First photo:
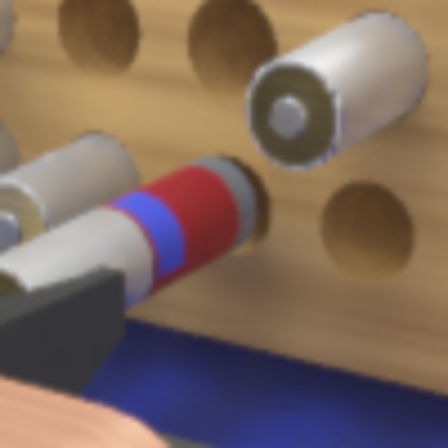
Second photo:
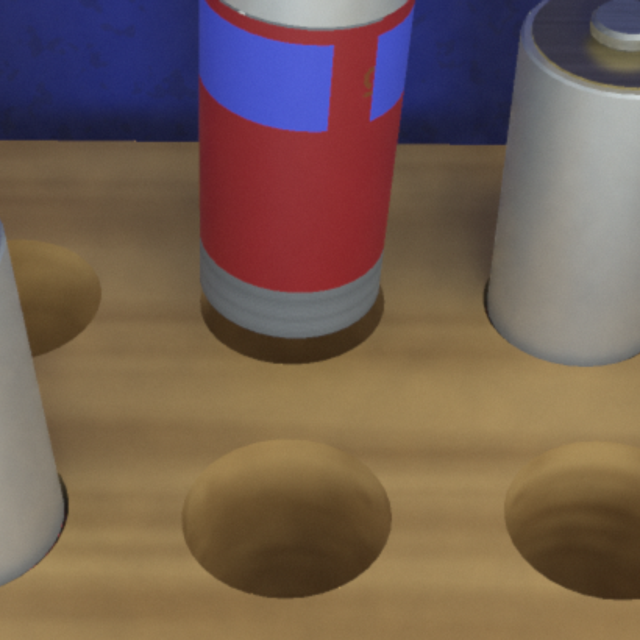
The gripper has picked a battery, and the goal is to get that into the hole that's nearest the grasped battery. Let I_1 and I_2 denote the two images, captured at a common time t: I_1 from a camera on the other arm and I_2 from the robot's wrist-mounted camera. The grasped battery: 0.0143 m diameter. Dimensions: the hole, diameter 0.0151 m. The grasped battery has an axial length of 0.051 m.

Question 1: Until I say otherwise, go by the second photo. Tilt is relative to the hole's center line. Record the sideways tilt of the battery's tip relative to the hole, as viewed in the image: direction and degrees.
Left, 4°
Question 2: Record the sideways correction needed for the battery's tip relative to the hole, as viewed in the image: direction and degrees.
Right, 4°
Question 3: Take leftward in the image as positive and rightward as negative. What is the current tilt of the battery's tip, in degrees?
4°
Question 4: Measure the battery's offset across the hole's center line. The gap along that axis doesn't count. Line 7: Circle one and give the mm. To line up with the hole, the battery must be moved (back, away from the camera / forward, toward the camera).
Back, away from the camera, 1.3 mm
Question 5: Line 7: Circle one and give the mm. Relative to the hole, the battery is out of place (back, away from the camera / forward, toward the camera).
Forward, toward the camera, 1.3 mm
